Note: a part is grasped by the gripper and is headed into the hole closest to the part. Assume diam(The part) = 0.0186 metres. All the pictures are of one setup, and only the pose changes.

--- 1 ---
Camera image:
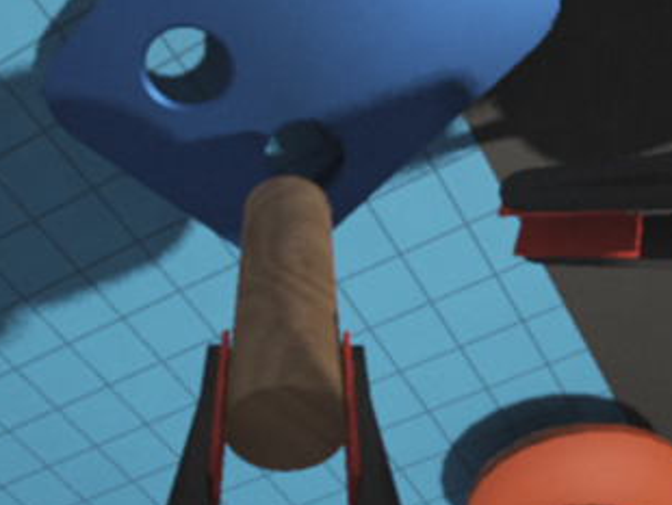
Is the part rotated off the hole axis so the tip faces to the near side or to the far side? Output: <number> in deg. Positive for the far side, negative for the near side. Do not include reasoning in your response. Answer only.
0
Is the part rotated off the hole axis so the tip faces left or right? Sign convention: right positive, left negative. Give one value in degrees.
0
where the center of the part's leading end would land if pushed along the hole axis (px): [287, 157]

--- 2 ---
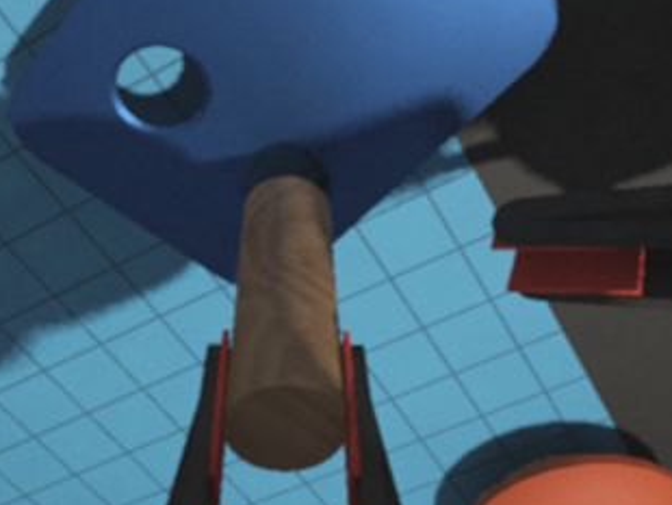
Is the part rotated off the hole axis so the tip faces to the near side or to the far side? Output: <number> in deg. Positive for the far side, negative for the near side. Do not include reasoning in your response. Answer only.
0
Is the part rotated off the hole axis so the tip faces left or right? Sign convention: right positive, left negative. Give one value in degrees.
0
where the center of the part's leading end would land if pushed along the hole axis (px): [287, 182]

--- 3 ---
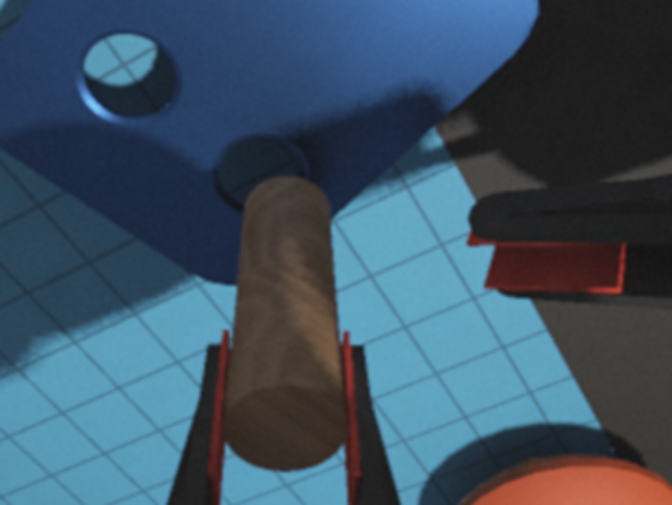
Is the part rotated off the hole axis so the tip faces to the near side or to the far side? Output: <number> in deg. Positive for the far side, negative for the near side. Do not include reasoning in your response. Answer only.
0
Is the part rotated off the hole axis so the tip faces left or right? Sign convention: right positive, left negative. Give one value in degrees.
0
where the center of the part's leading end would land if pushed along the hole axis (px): [287, 191]

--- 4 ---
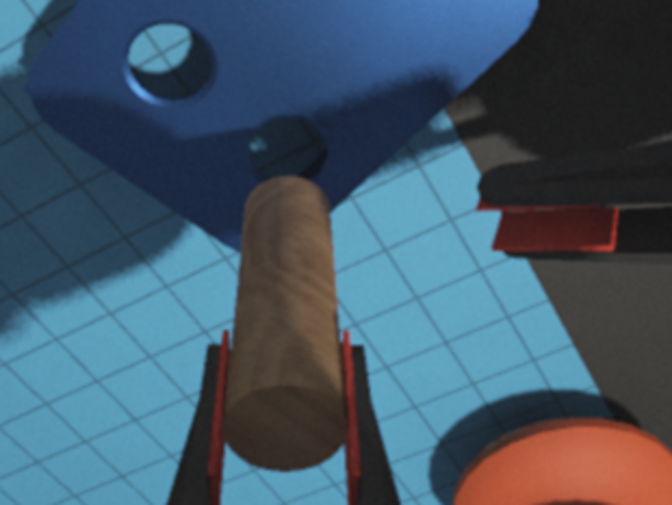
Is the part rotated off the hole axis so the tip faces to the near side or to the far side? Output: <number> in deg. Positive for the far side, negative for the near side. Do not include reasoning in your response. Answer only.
0
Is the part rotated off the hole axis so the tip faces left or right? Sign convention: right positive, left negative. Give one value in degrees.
0
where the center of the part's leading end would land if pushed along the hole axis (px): [288, 154]

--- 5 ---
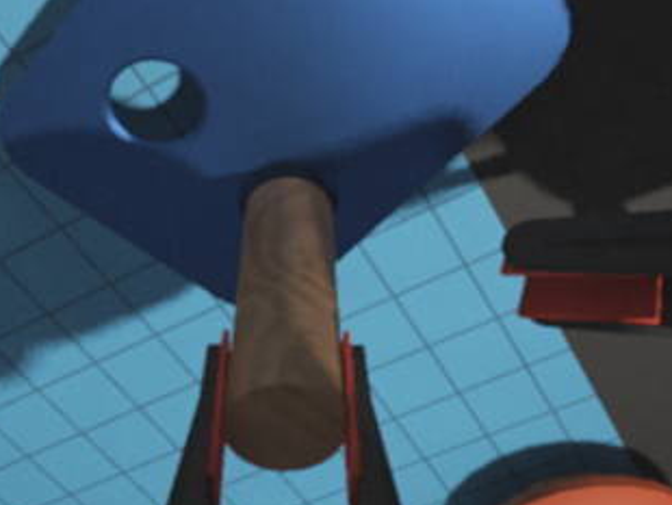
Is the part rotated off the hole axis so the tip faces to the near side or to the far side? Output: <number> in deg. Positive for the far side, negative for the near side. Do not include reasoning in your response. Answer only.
0
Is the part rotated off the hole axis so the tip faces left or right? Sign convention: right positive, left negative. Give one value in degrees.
0
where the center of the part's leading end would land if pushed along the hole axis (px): [289, 201]
